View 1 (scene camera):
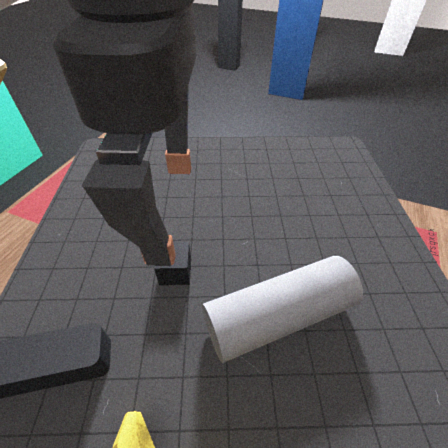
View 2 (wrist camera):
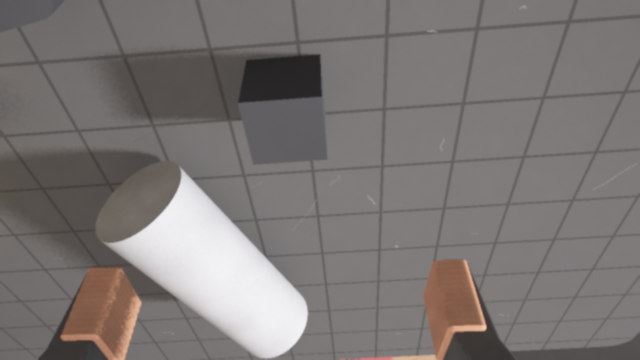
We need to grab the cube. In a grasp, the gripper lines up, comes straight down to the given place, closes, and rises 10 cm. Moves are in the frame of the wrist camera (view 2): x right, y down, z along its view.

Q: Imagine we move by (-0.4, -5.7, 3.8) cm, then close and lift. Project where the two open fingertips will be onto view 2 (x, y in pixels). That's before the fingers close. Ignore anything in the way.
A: (167, 91) and (389, 86)

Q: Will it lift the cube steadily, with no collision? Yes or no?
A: Yes

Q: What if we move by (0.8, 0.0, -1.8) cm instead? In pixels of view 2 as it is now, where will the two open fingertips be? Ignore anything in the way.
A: (133, 305) and (484, 297)

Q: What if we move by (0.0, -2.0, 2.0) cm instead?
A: (161, 203) and (411, 198)

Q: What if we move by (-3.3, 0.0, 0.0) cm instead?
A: (1, 285) and (296, 278)

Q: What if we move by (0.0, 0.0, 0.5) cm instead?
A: (140, 281) and (422, 274)

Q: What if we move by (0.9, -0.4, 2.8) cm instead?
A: (199, 251) and (434, 245)

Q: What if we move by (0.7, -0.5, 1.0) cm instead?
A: (173, 257) and (443, 251)

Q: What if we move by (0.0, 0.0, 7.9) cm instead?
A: (209, 242) and (383, 238)

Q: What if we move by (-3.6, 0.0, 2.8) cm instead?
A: (56, 264) and (293, 259)
